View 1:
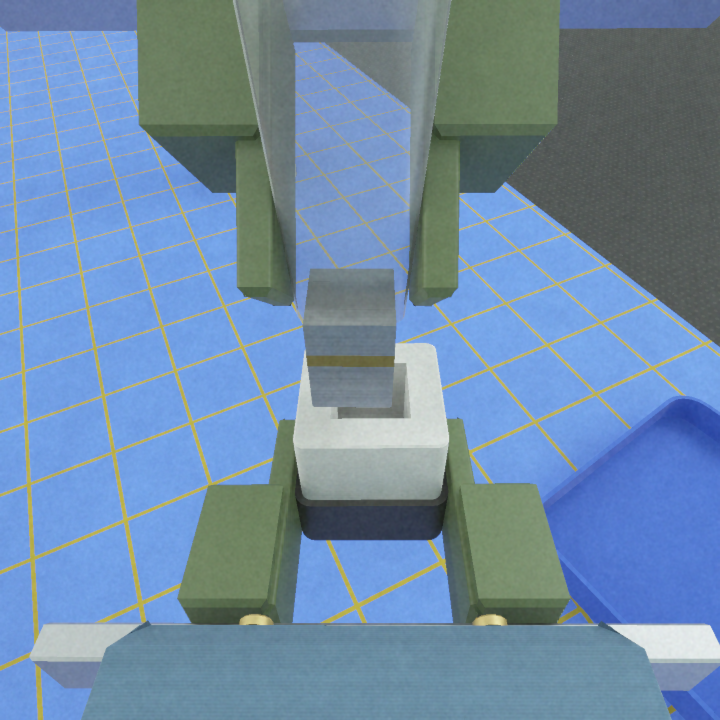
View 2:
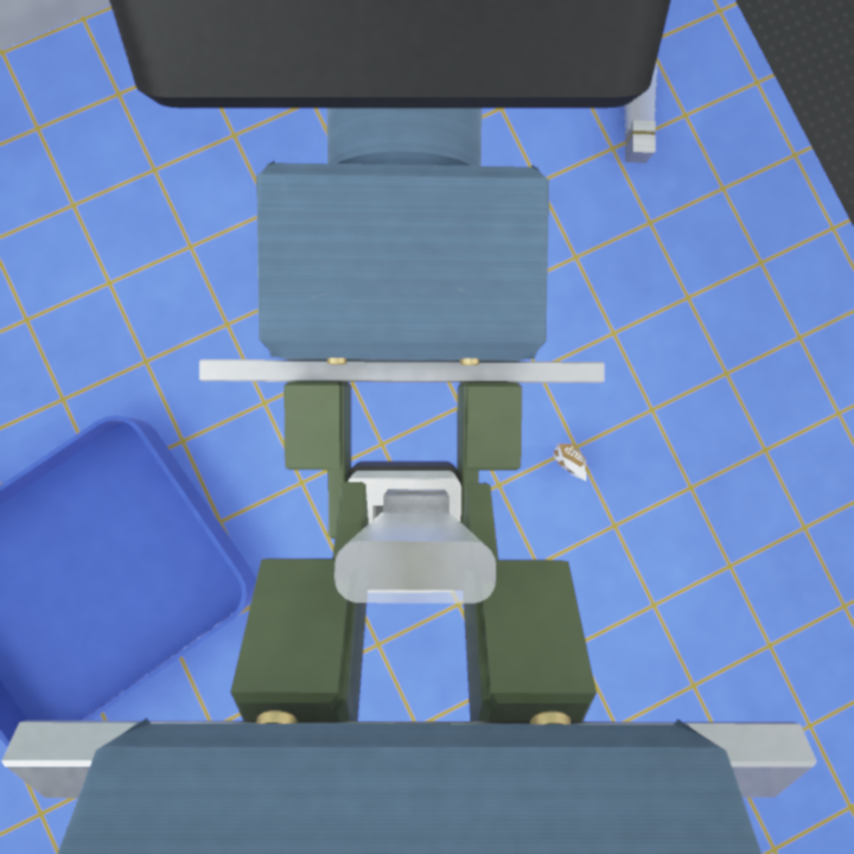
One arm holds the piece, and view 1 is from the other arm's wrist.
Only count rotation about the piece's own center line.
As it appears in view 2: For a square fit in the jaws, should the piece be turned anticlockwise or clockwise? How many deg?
0°
